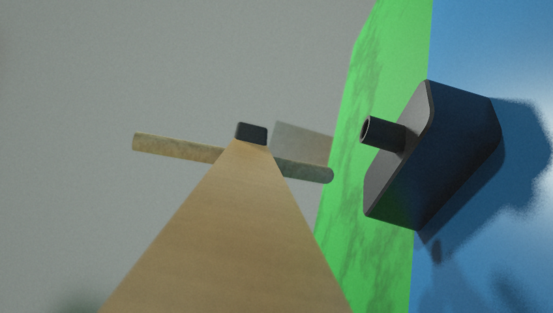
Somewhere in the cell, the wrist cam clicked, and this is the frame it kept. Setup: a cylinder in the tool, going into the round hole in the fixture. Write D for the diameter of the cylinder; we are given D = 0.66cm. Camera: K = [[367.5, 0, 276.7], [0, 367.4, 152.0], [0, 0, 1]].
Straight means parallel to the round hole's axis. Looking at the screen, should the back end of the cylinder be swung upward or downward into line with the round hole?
upward
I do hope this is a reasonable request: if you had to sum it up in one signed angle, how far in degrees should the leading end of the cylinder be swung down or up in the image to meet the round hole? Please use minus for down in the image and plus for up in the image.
-5°
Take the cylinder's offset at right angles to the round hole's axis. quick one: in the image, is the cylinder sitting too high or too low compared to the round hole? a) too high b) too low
b
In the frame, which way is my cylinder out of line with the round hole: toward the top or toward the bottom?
bottom
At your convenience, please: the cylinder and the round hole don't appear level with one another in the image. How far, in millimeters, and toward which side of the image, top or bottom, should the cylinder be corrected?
Toward the top, 19.6 mm
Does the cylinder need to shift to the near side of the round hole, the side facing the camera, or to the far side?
near
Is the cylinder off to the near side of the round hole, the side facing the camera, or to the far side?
far
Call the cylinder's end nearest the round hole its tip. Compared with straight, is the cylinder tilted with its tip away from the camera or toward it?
It's tilted with its tip away from the camera.
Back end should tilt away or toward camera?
away
